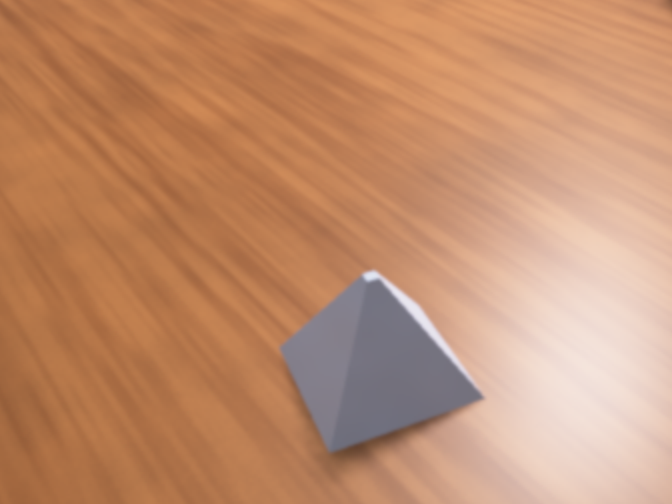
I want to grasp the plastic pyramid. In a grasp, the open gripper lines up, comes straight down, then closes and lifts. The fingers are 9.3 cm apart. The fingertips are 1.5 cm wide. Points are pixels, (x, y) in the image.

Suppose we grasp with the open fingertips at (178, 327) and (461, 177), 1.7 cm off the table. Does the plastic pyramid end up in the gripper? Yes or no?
No
